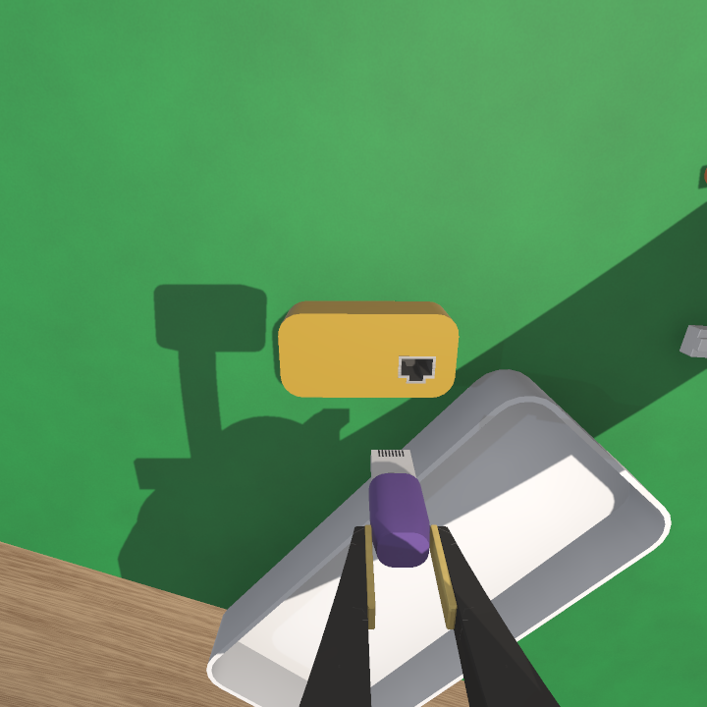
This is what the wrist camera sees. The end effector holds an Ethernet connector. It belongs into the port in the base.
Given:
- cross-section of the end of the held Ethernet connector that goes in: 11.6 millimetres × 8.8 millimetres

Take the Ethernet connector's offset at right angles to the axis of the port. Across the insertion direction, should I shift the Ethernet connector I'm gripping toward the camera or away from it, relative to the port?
I should shift it toward the camera.

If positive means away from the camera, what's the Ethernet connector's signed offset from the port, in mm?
+9.4 mm

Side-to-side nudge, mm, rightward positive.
16.0 mm
